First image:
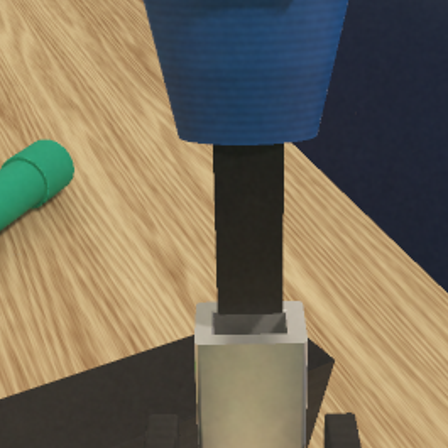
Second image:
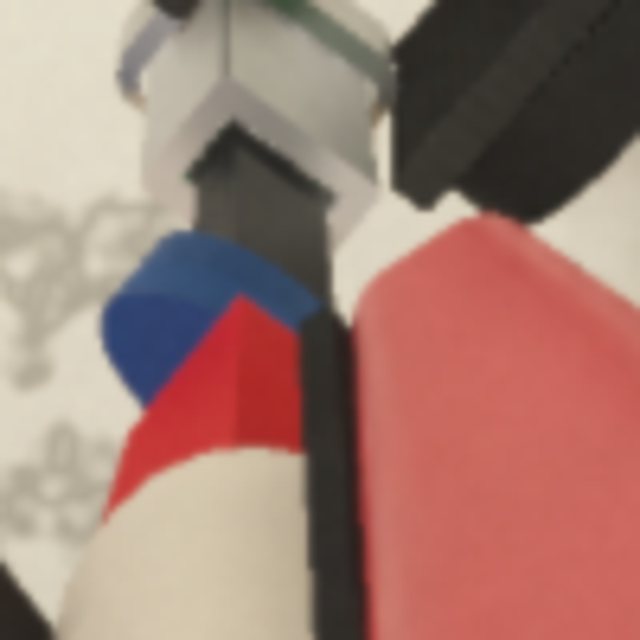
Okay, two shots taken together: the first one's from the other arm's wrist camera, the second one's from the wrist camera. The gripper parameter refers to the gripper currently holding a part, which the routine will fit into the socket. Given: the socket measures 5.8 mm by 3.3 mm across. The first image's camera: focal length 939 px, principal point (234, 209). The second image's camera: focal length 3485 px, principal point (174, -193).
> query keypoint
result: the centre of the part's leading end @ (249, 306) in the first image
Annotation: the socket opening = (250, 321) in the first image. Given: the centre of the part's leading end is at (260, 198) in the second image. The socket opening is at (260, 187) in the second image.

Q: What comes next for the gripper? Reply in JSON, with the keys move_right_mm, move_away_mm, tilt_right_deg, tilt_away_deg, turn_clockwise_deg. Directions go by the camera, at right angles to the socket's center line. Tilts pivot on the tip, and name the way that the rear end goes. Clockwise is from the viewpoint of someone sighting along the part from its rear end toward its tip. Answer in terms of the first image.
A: {"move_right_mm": 0.0, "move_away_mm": 0.0, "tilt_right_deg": 0, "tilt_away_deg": 0, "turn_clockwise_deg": 0}
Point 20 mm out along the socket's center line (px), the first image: (247, 78)
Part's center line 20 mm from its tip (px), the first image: (246, 58)
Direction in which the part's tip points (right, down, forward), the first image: [0.02, 0.90, 0.43]
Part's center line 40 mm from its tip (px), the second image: (273, 599)
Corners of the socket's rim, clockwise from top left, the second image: (230, 118), (337, 198), (288, 256), (182, 177)
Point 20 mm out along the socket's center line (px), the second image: (264, 354)
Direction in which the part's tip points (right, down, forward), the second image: [0.01, -0.20, 0.98]
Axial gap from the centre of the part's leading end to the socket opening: 1.5 mm
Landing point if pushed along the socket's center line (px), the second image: (260, 187)
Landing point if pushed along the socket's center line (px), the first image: (250, 322)
